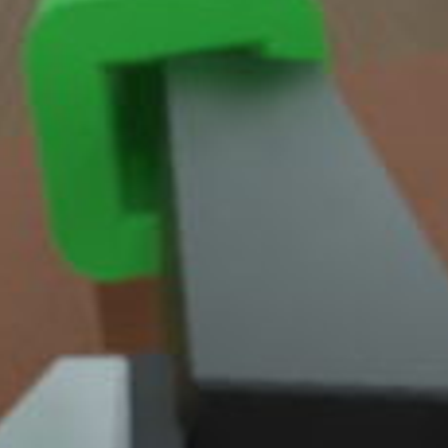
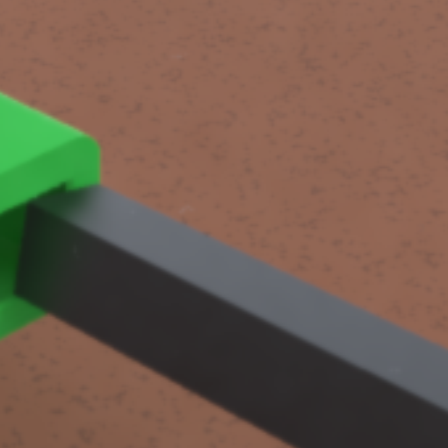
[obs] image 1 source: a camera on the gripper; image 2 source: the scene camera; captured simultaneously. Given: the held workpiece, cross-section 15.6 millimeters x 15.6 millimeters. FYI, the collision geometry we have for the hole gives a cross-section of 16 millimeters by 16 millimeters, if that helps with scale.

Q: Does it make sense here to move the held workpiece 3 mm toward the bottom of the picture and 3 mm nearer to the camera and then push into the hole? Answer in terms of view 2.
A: Not yet. Turn the held workpiece 11.0° anticlockwise, as seen from its tail end. Then make that move, and slide it straight in.

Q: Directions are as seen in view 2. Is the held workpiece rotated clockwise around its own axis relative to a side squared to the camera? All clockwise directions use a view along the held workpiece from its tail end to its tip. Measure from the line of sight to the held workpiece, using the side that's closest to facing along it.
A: no
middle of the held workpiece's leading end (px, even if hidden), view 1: (236, 129)
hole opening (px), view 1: (193, 134)
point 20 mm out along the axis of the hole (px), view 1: (198, 182)
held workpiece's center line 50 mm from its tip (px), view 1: (272, 264)
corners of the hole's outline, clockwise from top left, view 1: (104, 69), (260, 47), (280, 197), (127, 219)
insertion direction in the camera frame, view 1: [0.00, -0.21, 0.98]
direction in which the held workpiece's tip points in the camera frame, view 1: [-0.01, -0.19, 0.98]
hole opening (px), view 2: (31, 246)
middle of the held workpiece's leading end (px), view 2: (53, 237)
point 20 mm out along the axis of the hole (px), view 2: (126, 298)
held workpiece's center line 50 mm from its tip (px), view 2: (309, 368)
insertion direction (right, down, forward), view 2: [-0.65, -0.46, 0.60]
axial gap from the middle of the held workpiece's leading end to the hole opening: 0 mm
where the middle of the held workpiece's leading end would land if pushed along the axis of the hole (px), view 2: (52, 237)
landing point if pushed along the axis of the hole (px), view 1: (236, 129)
